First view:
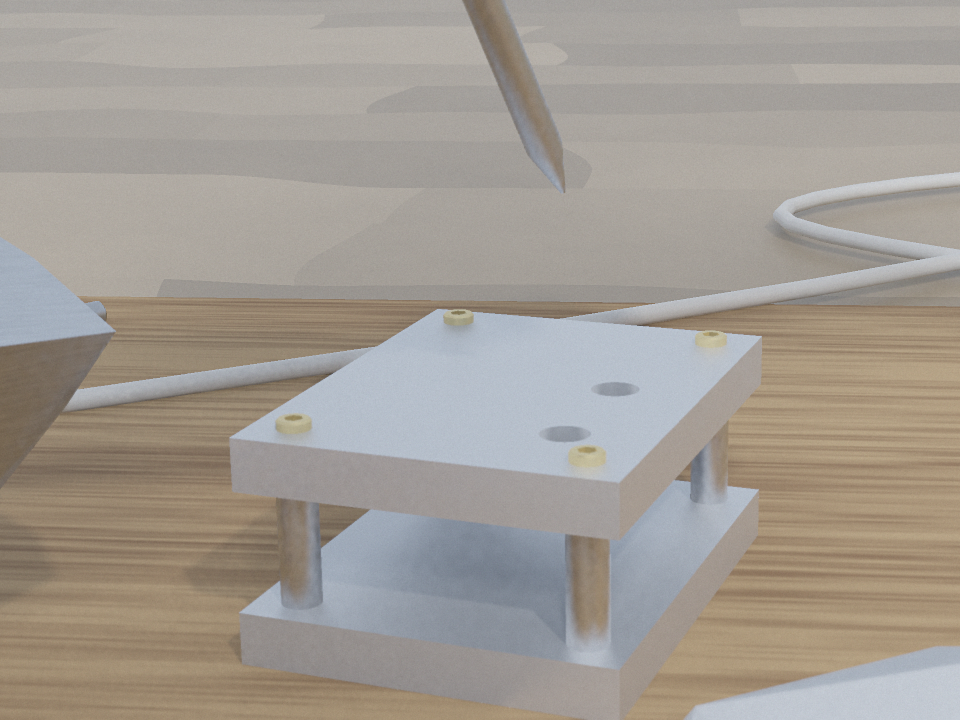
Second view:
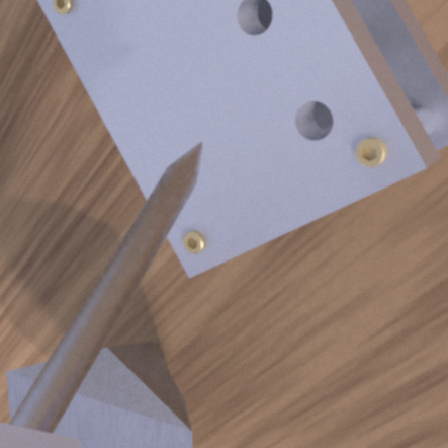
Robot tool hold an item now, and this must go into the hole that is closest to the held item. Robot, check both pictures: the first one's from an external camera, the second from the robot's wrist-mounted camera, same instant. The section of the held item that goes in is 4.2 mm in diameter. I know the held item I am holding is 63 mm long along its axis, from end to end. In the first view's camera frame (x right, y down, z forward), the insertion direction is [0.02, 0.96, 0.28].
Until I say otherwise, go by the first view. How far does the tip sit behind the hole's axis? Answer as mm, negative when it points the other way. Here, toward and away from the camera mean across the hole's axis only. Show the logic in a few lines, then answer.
The first view: tip at (563, 192), hole at (564, 433)
The second view: tip at (201, 143), hole at (313, 121)
Let g be the gap along the axis, d the offset away from the first view's camera, and s the offset to the right in the first view
s ≈ 0.0 mm
In the first view it looks 27.1 mm out along the axis: 0.95 g + 0.31 d = 27.1
In the second view it looks -3.4 mm across the axis (down is positive): -0.91 d - 0.42 s = -3.4
Solving: g = 27.3 mm, d = 3.7 mm
=> 3.7
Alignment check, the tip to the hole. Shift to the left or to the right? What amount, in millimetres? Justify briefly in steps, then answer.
Tip at (563, 192), hole at (564, 433)
Gap along the axis ≈ 27.3 mm
Pushed straight in, it lands at (564, 423)
Its miss has a component of 0.2 px to the right
Scale that way ≈ 8.7 px/mm
Offset = 0.2 / 8.7 = 0.0 mm
=> 0.0 mm
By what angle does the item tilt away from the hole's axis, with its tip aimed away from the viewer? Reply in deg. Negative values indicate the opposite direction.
21
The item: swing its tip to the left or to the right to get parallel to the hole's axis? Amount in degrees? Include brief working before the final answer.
Tip at (563, 192)
20 mm back along its center line: (501, 42)
If it were straight, that would be at (561, 12)
The difference has a component of 60.1 px to the left
At about 9.26 px/mm, that's 60.1 / 9.26 = 6.5 mm
Its rear end leans asin(6.5 / 20) = 19° that way, so its tip points to the right
=> 19° left
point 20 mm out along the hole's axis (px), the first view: (563, 263)
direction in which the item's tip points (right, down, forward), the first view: [0.35, 0.75, 0.56]
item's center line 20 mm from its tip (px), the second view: (131, 261)
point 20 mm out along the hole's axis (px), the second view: (250, 150)
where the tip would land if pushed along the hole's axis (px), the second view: (295, 104)
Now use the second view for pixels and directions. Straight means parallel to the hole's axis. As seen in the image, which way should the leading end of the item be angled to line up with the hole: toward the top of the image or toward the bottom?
bottom
